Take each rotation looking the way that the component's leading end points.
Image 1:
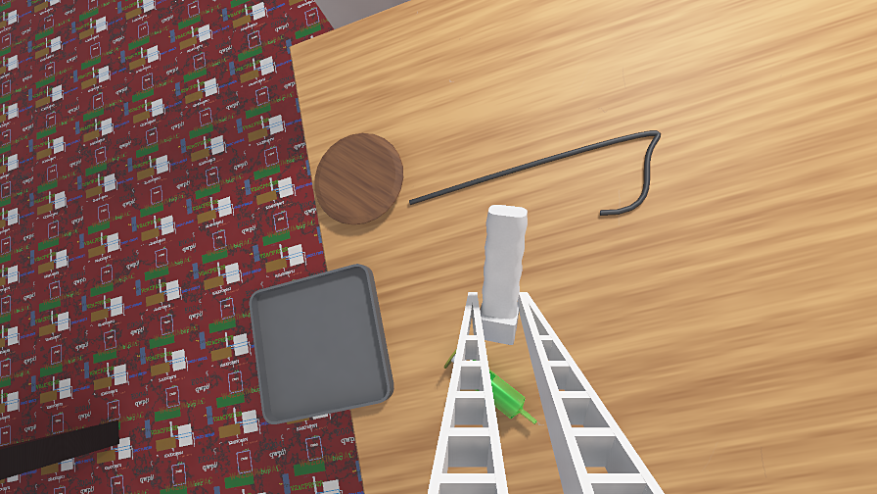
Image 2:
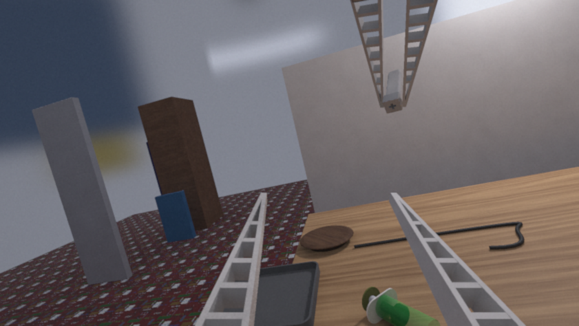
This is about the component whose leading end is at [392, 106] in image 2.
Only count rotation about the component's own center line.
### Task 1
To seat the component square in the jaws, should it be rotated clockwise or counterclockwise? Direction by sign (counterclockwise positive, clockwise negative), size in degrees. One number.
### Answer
16

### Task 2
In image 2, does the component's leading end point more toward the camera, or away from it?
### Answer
Toward
